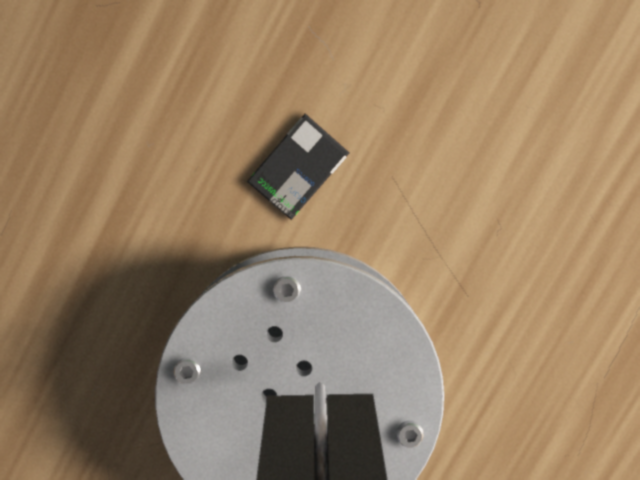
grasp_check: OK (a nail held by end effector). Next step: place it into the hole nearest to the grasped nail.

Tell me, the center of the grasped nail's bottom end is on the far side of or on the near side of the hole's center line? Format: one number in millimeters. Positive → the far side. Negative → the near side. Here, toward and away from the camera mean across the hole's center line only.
0
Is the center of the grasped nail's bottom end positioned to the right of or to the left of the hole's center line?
Right
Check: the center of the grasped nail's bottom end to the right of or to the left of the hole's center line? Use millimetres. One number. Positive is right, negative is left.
4
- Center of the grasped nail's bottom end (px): x=319, y=382
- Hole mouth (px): x=304, y=368
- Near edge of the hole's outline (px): x=304, y=360
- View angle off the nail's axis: 20 degrees
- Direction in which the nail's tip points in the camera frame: [-0.01, -0.12, 0.99]
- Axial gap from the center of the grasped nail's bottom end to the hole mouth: 11 mm
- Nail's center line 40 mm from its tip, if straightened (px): x=321, y=462
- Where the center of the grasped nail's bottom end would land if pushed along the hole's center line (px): x=319, y=367
